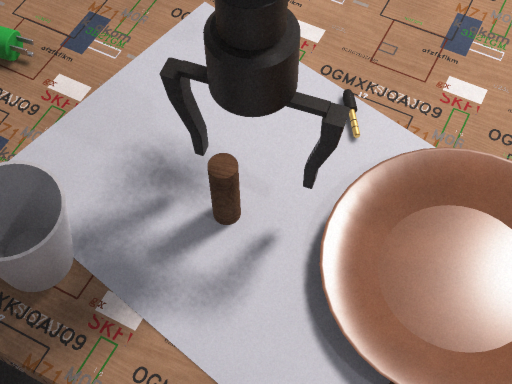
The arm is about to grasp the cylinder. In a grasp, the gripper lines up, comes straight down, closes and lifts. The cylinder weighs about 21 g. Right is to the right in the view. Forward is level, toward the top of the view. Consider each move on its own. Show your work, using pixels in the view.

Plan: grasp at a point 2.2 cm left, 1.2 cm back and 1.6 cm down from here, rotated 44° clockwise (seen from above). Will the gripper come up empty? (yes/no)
Open fingertips: (207, 149) and (250, 229)
Their height above the table: 3.7 cm
Way in: clear.
The fingers overlap it by 3.8 cm from their tips.
Width at the pads: 2.3 cm
Once gripped, the pads press on it head-on.
Weight: about 21 g
Center of mass: (225, 190), 0.4 cm horizontally from the middle of where it's gripped
The pads can hold that.
Answer: no

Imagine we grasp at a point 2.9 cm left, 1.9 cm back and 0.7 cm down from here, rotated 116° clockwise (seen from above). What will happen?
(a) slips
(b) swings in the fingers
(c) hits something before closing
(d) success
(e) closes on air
Open fingertips: (179, 221) and (257, 158)
Their height above the table: 4.7 cm
Way in: clear.
The fingers overlap it by 2.9 cm from their tips.
Width at the pads: 2.6 cm
Once gripped, the pads press on it head-on.
Weight: about 21 g
Center of mass: (225, 190), 0.0 cm horizontally from the middle of where it's gripped
The pads can hold that.
Answer: d

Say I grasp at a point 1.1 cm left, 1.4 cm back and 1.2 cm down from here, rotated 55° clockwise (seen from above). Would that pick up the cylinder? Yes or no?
Open fingertips: (229, 145) and (255, 231)
Their height above the table: 4.1 cm
Way in: clear.
The fingers overlap it by 3.4 cm from their tips.
They only catch its edge, so the first finger pushes it aside.
Answer: No

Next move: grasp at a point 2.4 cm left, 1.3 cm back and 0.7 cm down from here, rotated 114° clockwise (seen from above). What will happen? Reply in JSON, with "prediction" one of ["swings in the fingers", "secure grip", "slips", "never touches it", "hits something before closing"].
Open fingertips: (187, 216) and (262, 152)
Their height above the table: 4.6 cm
Way in: clear.
The fingers overlap it by 2.9 cm from their tips.
Width at the pads: 2.4 cm
Once gripped, the pads press on it head-on.
Weight: about 21 g
Center of mass: (225, 190), 0.0 cm horizontally from the middle of where it's gripped
The pads can hold that.
Answer: {"prediction": "secure grip"}

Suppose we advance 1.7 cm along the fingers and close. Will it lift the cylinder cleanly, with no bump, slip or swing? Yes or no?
Open fingertips: (207, 161) and (303, 191)
Their height above the table: 3.6 cm
Way in: clear.
Between the pads: nothing. They close 0.4 cm to the side of it.
Answer: No

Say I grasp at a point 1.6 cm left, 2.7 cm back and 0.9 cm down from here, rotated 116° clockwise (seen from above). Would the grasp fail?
Open fingertips: (194, 232) and (272, 168)
Their height above the table: 4.4 cm
Way in: clear.
The fingers overlap it by 3.1 cm from their tips.
They meet a corner or a slope.
That's too steep for friction to hold.
Answer: Yes.

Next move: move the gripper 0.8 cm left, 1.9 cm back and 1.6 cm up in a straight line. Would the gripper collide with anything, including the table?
Path of the gripper's tip: (254, 165) to (244, 174)
Height above the table: 5.3 cm to 6.9 cm
Nothing is in the way.
Answer: No.

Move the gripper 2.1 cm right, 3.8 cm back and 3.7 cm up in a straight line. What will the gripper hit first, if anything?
Path of the gripper's tip: (254, 165) to (282, 180)
Height above the table: 5.3 cm to 9.0 cm
After 2.5 cm, a finger hits the cylinder at (212, 161).
Answer: The cylinder
